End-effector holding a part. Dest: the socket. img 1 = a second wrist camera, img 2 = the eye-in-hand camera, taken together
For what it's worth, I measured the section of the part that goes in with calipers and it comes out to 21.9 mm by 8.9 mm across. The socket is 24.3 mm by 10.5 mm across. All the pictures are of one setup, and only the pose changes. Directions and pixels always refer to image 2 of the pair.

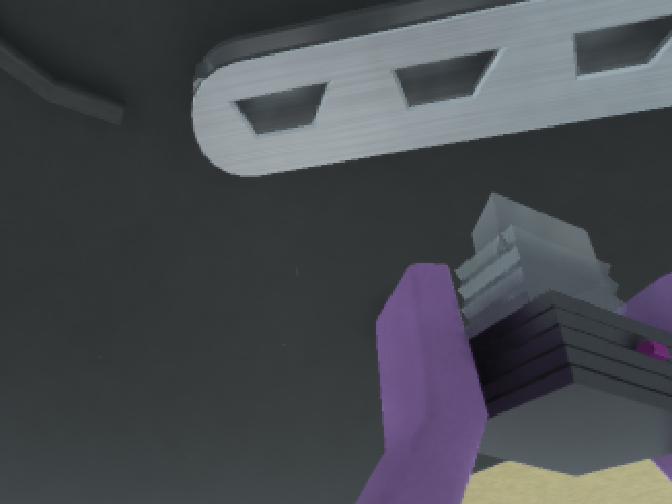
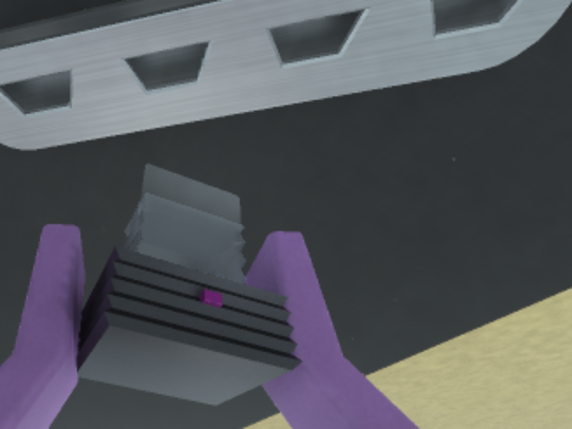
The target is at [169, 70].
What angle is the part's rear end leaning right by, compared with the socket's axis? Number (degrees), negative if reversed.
-6.0
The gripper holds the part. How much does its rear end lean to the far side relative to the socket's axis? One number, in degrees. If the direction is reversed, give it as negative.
0.3
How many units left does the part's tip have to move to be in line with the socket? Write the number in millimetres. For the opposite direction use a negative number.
2.0
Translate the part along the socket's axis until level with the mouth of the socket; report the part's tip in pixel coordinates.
[175, 61]

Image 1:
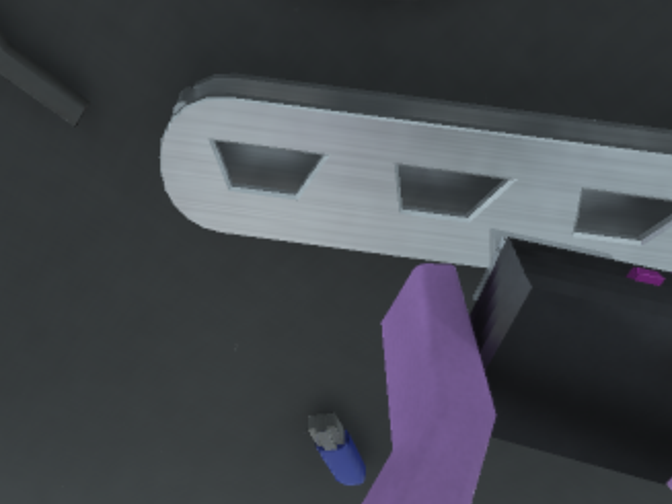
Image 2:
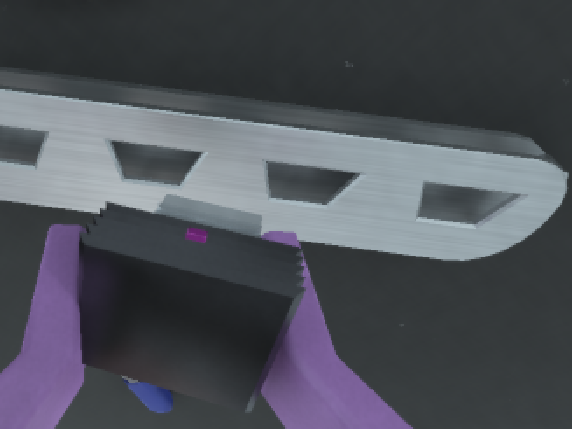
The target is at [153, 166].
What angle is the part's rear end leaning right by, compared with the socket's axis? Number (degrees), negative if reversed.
-9.4
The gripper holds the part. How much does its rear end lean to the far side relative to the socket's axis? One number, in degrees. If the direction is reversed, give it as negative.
-14.0
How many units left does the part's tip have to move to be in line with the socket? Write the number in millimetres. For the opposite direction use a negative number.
15.1
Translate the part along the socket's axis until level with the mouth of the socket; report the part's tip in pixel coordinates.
[211, 173]
